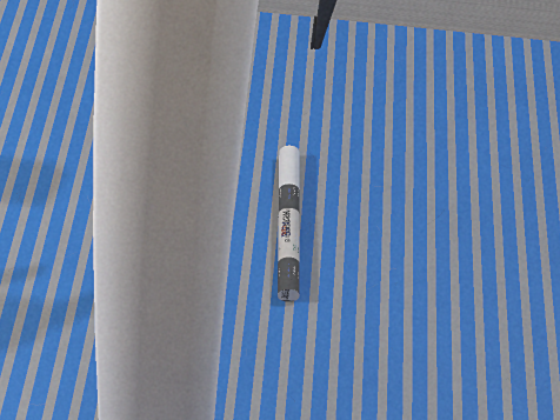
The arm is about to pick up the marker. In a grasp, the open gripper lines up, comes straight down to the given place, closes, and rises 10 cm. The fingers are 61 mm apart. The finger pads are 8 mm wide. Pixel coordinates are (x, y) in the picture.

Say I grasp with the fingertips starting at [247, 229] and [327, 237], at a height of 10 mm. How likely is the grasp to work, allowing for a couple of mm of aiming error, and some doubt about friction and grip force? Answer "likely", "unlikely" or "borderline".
borderline
